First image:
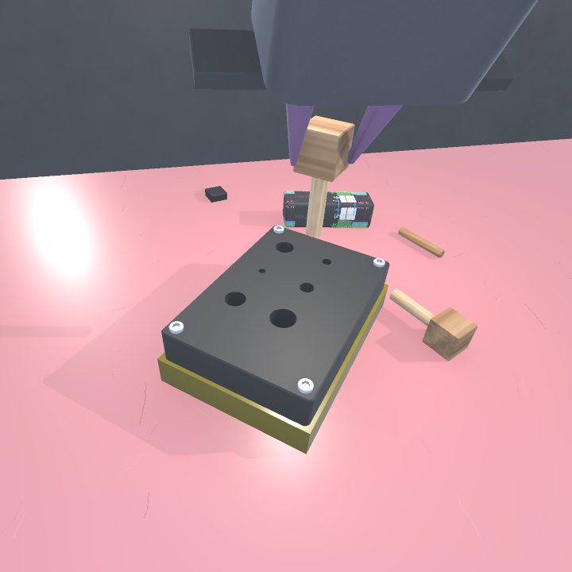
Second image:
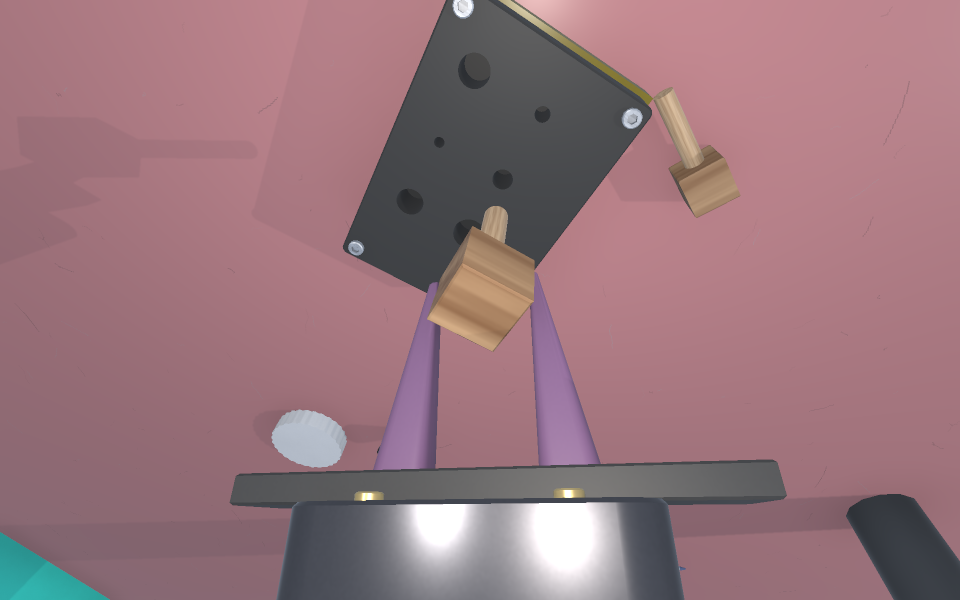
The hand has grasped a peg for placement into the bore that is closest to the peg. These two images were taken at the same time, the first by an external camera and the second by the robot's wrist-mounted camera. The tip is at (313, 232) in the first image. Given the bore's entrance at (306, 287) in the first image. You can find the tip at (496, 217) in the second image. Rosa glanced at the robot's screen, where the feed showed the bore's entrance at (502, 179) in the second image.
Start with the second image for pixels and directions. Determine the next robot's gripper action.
It's lined up and straight, so push it straight in.
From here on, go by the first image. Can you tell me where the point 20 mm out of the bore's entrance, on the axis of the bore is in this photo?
(310, 255)
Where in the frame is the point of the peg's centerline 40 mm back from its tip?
(323, 148)
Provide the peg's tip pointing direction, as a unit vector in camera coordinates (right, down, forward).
[-0.06, 0.77, 0.63]
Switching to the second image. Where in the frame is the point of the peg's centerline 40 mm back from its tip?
(482, 288)
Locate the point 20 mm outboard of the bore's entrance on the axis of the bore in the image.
(498, 200)
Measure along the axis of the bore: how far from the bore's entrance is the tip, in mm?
32.9 mm
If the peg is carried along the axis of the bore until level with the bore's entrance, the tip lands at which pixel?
(502, 179)
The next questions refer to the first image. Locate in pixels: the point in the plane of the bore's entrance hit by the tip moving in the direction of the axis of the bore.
(306, 287)
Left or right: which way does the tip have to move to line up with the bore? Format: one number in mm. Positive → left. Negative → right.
0.0
